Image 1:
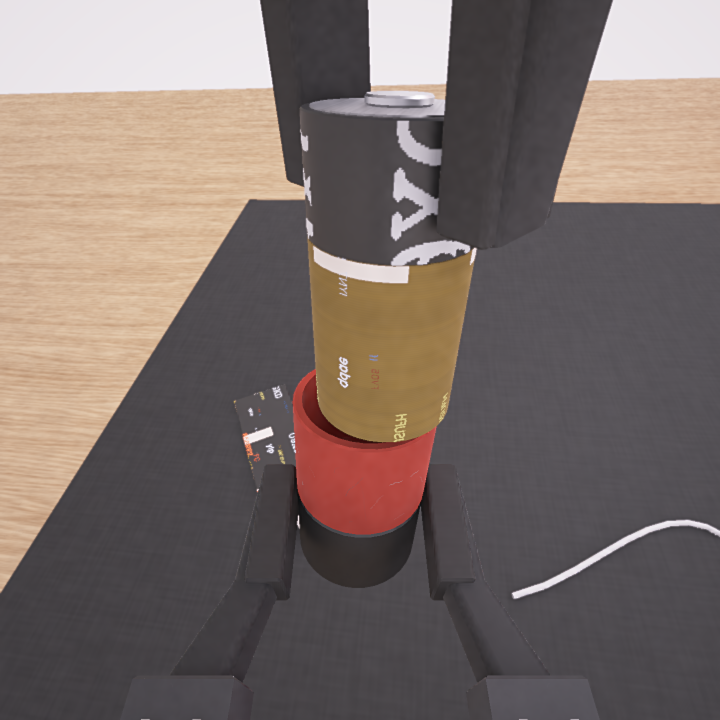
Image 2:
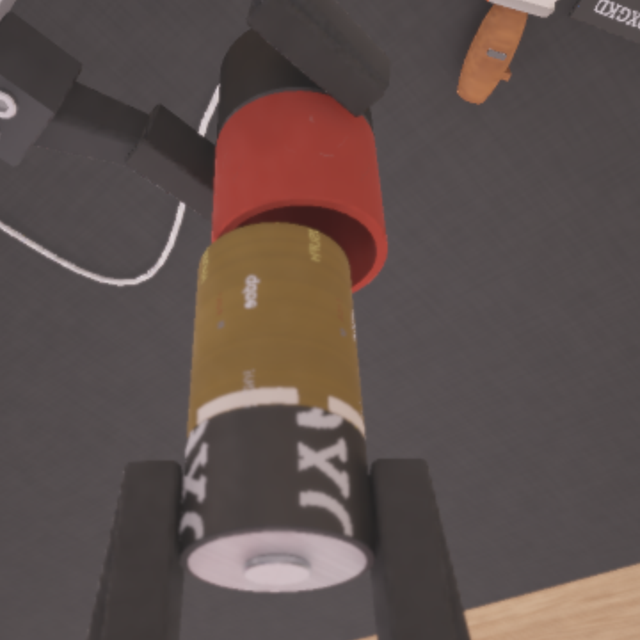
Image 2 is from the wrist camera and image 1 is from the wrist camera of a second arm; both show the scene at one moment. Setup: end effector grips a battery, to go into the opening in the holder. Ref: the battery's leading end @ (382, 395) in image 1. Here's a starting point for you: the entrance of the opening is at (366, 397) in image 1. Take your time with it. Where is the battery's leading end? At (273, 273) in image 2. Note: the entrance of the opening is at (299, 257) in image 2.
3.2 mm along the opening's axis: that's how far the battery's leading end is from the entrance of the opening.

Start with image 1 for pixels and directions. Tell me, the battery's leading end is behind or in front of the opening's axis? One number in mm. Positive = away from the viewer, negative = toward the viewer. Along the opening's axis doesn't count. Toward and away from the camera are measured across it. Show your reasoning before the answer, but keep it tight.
Image 1: leading end at (382, 395), opening at (366, 397)
Image 2: leading end at (273, 273), opening at (299, 257)
Let g be the gap along the axis, d the offset away from image 1's camera, and s the offset to the right in image 1
s ≈ 3.3 mm
In image 1 it looks 0.6 mm out along the axis: 0.78 g + 0.63 d - 0.01 s = 0.6
In image 2 it looks -4.4 mm across the axis (right is positive): 0.68 d - 0.74 s = -4.4
Solving: g = 3.1 mm, d = -2.9 mm
Answer: -2.9
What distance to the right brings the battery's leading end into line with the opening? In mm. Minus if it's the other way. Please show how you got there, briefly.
Leading end at (382, 395), opening at (366, 397)
Gap along the axis ≈ 3.2 mm
Pushed straight in, it lands at (381, 407)
Its miss has a component of 15.9 px to the right
Scale that way ≈ 4.82 px/mm
Offset = 15.9 / 4.82 = 3.3 mm
Answer: -3.3
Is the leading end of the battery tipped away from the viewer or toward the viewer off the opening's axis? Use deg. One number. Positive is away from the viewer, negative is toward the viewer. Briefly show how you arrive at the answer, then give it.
If it were straight, the battery would be seen about 51° from end-on
It's seen about 49° from end-on
Its tail end leans 51 - 49 = 2° toward the viewer, so its leading end points away from the viewer
Answer: 2
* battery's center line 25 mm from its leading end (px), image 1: (389, 280)
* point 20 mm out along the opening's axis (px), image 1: (372, 312)
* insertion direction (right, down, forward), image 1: [-0.05, 0.83, 0.56]
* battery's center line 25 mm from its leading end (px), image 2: (275, 399)
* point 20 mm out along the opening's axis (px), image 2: (302, 356)
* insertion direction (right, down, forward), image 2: [0.00, -0.82, 0.57]
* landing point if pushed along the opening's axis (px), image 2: (273, 258)
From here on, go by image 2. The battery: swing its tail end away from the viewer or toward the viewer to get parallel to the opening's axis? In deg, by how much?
3° away
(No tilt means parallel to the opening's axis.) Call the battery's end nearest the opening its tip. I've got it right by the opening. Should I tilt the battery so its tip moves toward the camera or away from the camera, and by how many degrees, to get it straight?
Tip toward the camera, 3°
